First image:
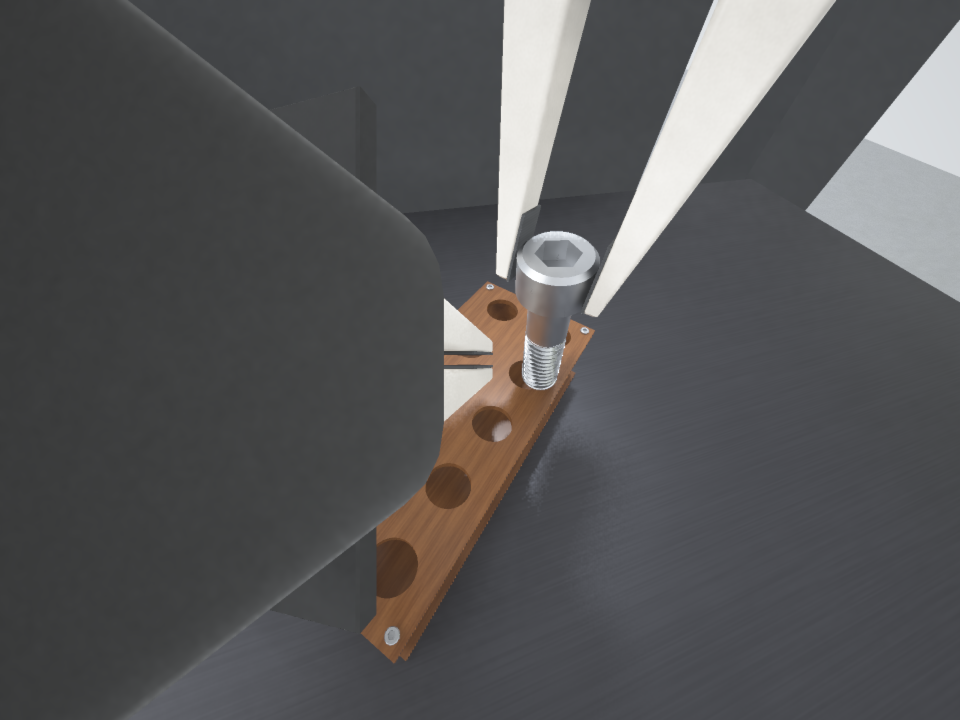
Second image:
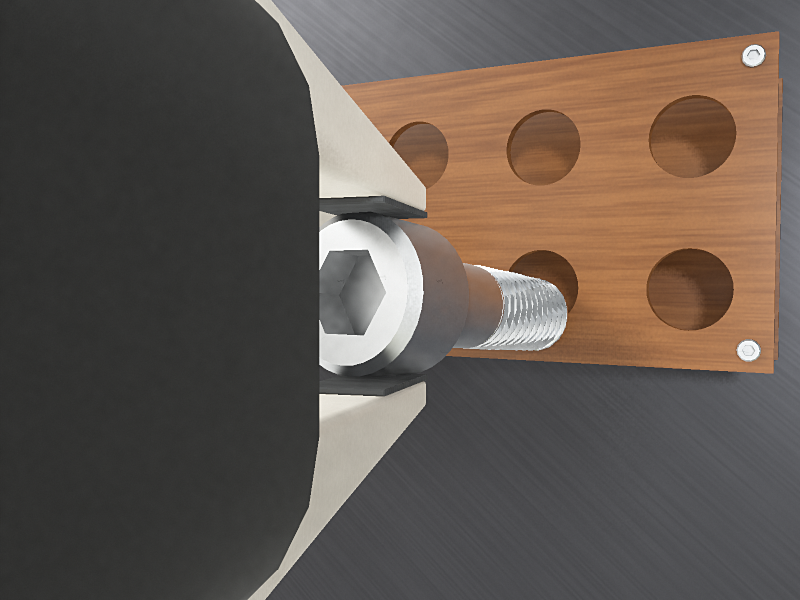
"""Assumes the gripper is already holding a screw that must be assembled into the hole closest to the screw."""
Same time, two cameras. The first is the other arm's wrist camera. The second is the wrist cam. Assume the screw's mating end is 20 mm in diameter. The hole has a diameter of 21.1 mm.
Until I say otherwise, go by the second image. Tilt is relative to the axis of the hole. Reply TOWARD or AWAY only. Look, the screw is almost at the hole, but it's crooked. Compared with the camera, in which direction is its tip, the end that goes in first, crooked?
TOWARD

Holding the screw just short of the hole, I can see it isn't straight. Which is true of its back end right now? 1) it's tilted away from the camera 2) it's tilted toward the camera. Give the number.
1

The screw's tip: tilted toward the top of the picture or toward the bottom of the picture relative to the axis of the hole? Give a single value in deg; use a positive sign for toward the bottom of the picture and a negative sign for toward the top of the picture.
4
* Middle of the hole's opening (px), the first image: (526, 374)
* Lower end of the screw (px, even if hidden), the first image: (539, 376)
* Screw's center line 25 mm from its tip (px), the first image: (543, 349)
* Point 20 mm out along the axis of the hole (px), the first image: (533, 351)
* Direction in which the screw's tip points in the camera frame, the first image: [0.05, 0.58, 0.81]
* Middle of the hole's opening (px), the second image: (540, 287)
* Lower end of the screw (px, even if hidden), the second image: (535, 314)
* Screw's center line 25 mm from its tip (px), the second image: (493, 309)
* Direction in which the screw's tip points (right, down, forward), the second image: [0.56, 0.07, 0.83]
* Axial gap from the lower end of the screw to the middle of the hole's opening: 4 mm
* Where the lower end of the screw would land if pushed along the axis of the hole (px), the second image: (539, 314)
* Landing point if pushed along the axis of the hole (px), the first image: (537, 380)

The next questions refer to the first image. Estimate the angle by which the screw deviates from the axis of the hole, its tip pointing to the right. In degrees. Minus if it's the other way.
5

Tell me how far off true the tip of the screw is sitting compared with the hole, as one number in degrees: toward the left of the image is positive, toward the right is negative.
-5°
